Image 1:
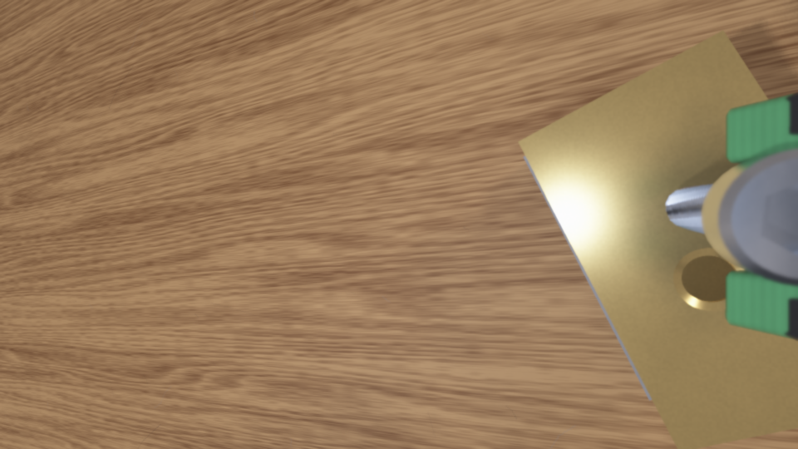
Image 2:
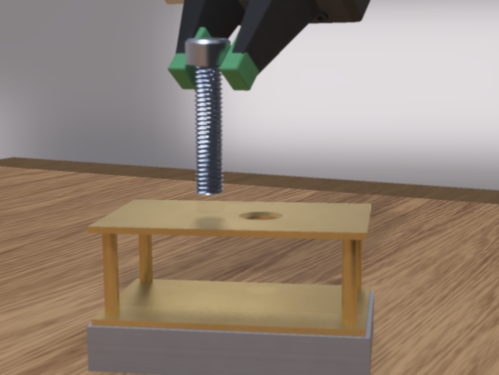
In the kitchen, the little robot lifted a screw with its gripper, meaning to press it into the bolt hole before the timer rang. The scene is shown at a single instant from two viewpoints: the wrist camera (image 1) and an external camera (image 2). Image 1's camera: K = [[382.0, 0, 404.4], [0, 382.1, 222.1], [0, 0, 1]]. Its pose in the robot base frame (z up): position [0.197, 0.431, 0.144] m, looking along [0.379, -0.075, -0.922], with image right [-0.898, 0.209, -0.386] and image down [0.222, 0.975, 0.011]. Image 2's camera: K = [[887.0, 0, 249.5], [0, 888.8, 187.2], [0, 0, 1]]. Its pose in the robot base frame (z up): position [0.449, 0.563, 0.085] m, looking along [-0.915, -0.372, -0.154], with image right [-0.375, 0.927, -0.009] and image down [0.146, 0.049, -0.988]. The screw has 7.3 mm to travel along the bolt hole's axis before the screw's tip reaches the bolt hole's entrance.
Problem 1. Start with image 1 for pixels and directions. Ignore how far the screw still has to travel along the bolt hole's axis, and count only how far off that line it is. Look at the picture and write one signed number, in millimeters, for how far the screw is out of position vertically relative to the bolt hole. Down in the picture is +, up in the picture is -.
-17.6 mm
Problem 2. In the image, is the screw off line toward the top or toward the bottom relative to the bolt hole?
Toward the top
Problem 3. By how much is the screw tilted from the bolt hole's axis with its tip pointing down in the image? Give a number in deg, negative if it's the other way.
-3
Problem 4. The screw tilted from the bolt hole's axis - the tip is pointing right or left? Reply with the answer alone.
Right
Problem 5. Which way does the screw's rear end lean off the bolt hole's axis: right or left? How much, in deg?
3° left
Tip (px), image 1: [690, 207]
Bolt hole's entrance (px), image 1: [711, 279]
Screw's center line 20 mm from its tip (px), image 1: [716, 209]
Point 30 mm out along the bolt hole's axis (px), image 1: [772, 305]
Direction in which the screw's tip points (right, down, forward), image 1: [0.43, -0.06, 0.90]
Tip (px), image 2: [209, 193]
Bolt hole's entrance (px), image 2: [261, 215]
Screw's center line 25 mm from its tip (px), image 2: [208, 122]
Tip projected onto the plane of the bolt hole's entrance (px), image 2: [209, 213]
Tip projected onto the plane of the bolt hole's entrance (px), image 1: [681, 208]
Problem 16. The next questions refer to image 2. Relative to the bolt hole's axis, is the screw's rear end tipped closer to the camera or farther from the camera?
Closer
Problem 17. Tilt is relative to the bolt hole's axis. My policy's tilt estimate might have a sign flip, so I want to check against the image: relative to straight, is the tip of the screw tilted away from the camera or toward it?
The tip is tilted away from the camera.
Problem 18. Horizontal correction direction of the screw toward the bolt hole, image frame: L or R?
R
